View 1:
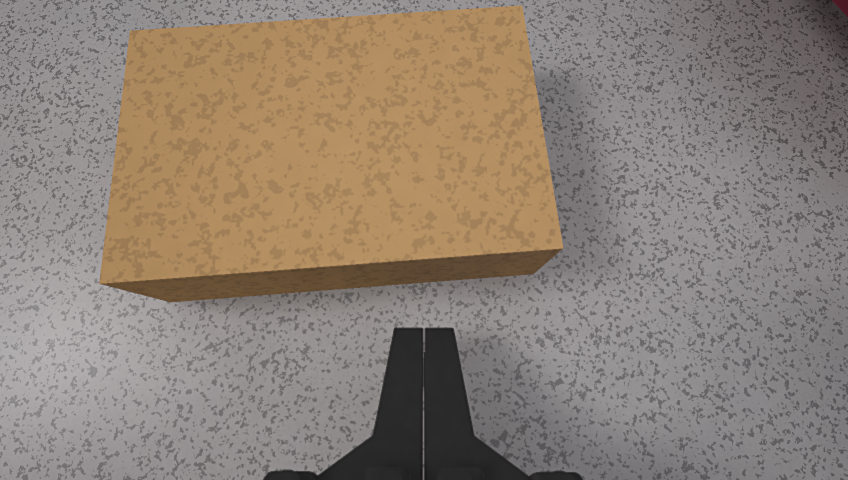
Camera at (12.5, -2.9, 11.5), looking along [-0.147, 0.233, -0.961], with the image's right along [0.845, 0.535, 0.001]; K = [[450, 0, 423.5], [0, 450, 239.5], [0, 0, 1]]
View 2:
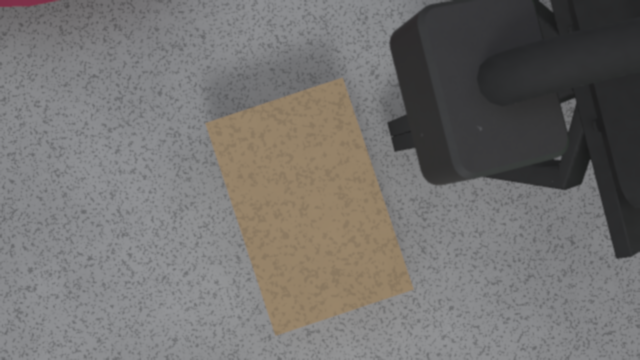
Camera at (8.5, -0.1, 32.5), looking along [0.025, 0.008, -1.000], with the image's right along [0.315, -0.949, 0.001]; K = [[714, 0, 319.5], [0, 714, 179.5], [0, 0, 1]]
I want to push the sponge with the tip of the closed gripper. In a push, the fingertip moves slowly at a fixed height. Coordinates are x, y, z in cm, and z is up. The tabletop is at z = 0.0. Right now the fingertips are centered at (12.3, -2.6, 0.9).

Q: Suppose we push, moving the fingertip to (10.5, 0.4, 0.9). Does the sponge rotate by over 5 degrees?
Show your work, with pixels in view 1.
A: The push goes from (423, 350) to (428, 208).
In view 1, it goes mostly up.
The center of mass is at (341, 158). Projected to the push's height, it's at (343, 165).
The push's line passes right of the center of mass.
Pushing up, right of the center of mass, turns it counterclockwise.
Answer: Yes

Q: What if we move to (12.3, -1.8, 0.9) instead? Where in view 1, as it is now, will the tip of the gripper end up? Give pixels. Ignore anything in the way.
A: (442, 320)
